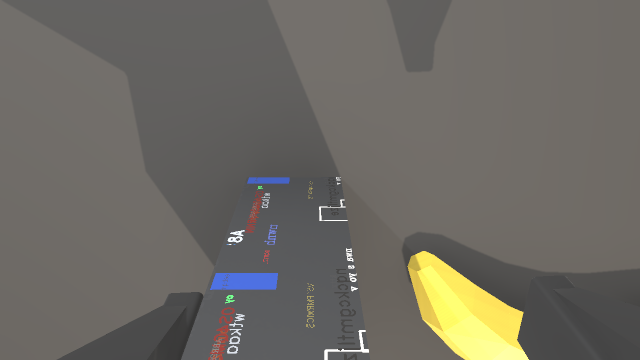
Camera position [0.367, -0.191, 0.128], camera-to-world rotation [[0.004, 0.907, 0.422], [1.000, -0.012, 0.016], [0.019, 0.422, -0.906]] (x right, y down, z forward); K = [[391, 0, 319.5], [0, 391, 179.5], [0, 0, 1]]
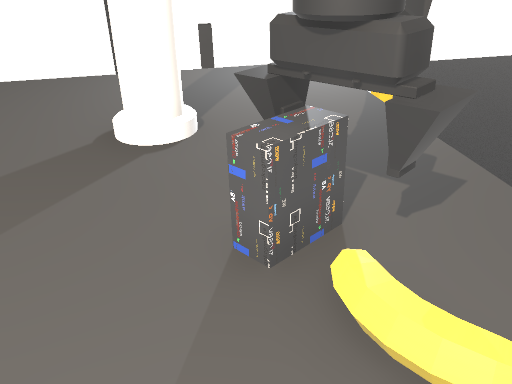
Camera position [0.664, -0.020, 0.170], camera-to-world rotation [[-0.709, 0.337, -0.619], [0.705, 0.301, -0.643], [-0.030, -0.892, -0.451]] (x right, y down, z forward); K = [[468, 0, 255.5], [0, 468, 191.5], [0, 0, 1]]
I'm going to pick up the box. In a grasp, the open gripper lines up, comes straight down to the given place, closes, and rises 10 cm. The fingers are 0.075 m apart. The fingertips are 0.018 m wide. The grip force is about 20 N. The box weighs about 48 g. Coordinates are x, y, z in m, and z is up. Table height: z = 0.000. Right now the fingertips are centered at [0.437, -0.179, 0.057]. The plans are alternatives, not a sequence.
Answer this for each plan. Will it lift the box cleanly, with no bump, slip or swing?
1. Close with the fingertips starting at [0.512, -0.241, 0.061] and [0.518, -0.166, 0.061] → No.
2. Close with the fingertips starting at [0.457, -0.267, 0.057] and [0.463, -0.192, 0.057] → No.
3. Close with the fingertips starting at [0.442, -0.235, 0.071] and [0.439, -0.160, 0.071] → Yes.
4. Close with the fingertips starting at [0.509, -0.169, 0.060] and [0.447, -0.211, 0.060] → No.
